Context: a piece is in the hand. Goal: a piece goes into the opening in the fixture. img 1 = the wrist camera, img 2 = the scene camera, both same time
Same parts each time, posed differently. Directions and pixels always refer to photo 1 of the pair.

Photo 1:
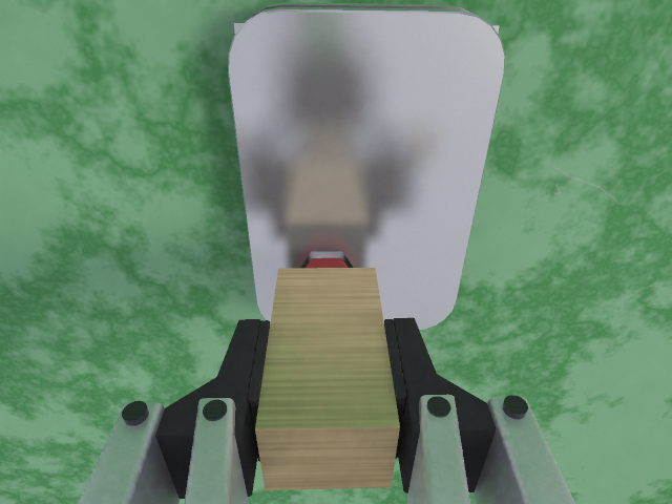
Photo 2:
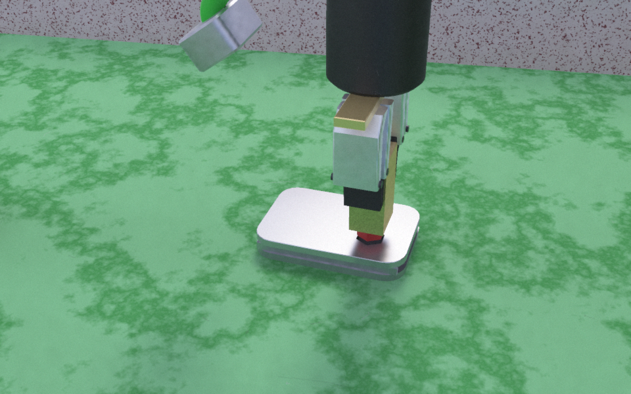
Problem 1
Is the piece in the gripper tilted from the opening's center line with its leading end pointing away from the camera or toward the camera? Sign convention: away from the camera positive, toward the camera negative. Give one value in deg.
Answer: 0
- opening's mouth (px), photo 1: (327, 273)
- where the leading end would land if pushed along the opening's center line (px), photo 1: (327, 273)

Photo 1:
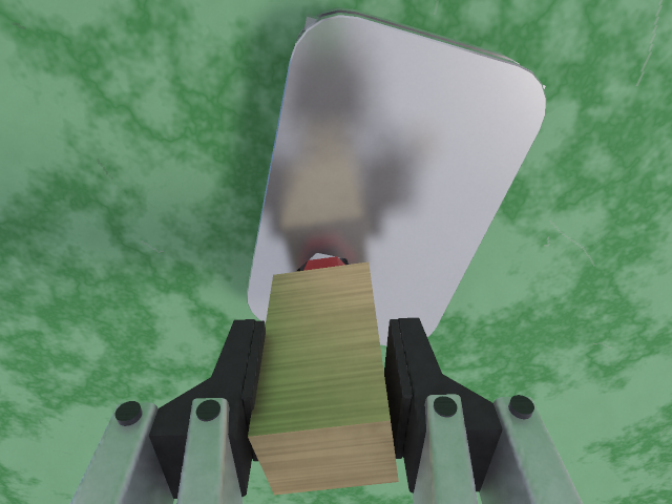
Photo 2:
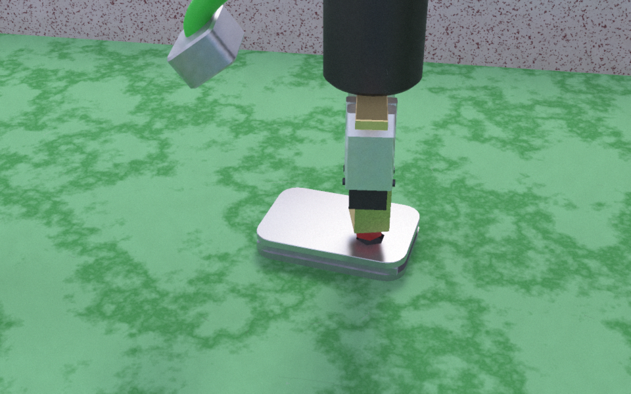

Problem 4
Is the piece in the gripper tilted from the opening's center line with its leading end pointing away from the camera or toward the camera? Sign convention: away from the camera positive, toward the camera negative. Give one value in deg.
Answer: 0
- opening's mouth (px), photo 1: (325, 276)
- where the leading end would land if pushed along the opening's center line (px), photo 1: (326, 272)

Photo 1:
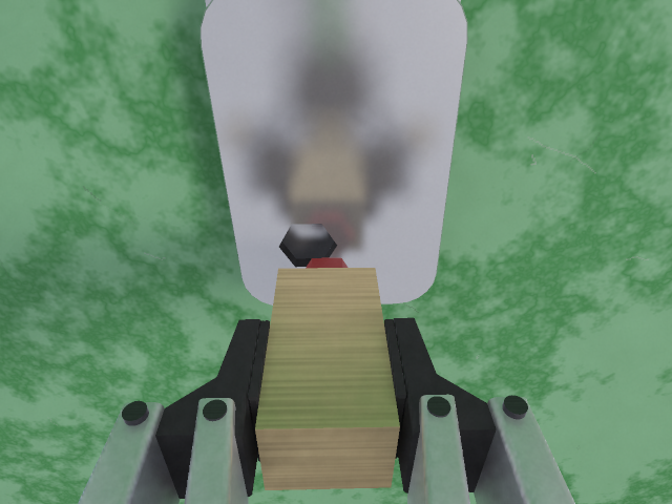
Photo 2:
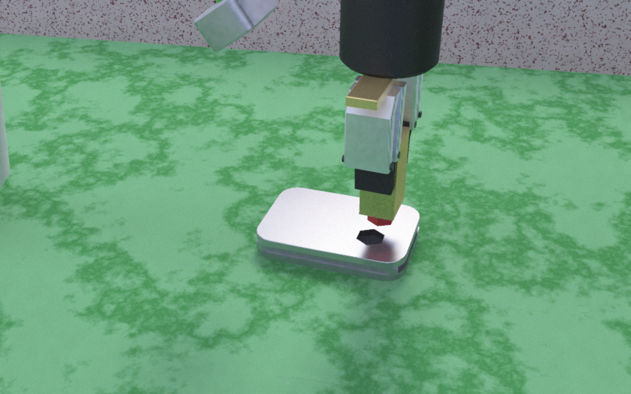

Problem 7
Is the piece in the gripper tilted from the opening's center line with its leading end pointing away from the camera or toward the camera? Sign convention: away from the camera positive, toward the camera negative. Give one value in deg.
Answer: 0
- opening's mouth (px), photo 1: (308, 246)
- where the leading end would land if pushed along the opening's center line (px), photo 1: (327, 258)

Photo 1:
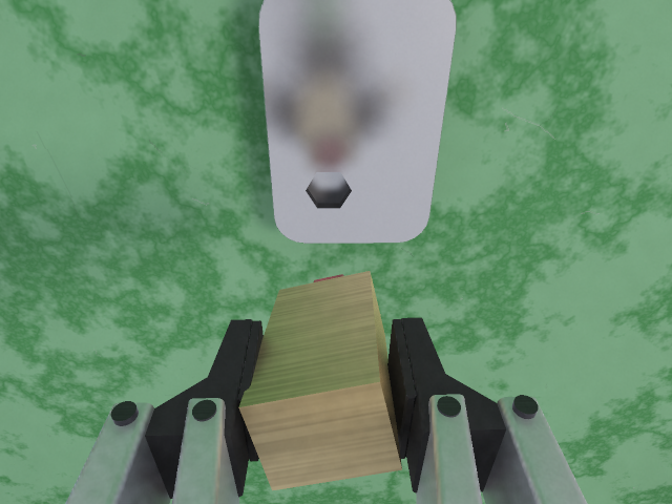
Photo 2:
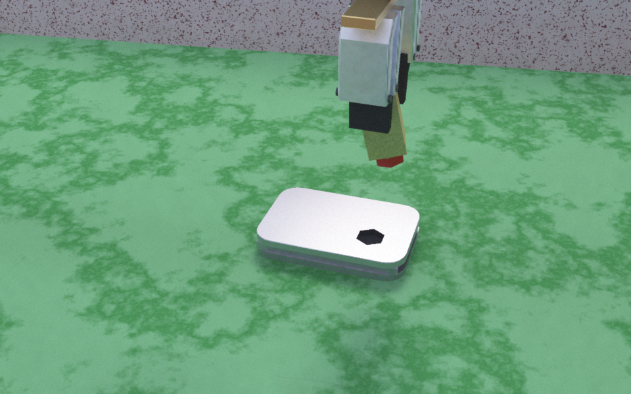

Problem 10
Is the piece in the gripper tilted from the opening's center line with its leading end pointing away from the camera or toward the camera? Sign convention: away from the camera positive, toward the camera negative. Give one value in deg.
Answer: 13
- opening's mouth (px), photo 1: (328, 190)
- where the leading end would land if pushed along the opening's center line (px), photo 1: (332, 211)
